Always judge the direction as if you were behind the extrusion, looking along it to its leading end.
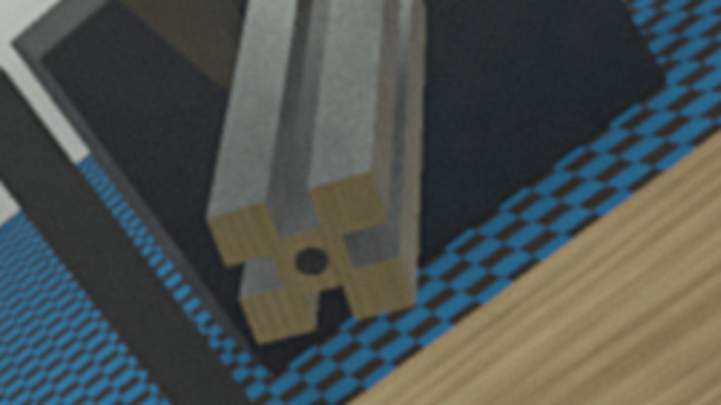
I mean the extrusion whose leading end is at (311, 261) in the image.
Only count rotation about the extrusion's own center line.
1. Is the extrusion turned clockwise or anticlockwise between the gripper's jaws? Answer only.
Anticlockwise
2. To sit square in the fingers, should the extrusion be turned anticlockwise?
No
